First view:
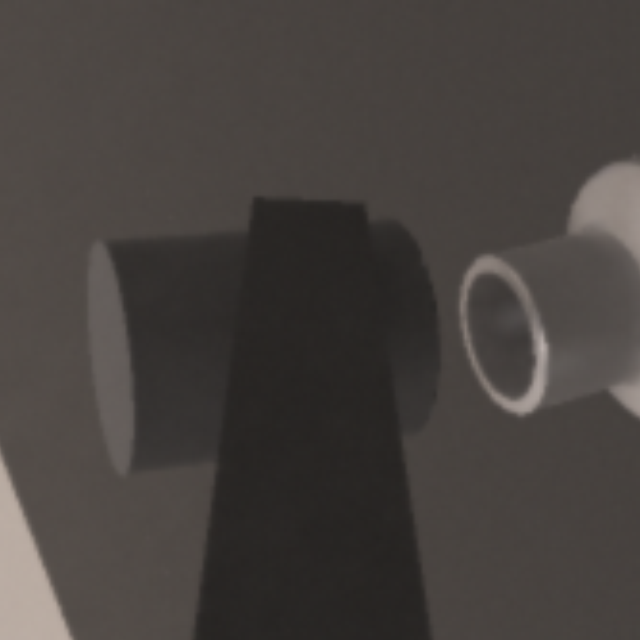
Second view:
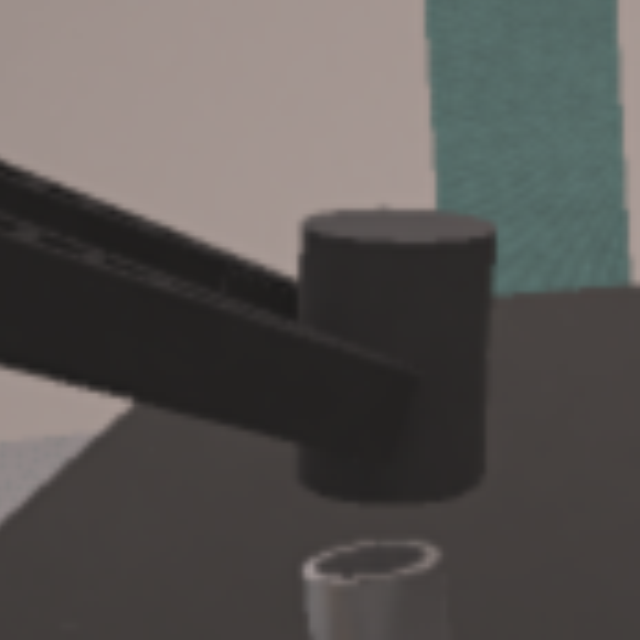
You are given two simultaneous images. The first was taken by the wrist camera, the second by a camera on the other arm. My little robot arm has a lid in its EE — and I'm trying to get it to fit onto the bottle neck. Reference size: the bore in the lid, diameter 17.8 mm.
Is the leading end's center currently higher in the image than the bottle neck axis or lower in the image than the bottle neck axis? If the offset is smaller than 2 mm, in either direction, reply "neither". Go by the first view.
Higher
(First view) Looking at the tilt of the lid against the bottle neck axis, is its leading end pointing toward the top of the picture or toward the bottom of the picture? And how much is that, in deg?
Down, 8°
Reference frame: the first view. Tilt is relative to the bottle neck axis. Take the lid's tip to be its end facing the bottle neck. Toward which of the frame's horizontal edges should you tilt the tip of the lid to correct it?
Toward the top edge
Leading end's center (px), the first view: (397, 328)
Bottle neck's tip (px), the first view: (499, 336)
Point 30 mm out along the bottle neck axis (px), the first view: (230, 410)
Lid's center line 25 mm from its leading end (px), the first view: (156, 353)
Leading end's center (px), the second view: (389, 476)
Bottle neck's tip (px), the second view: (370, 560)
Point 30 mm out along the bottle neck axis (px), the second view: (343, 309)
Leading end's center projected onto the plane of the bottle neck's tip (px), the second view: (398, 560)
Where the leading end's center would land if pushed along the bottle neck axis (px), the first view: (484, 304)
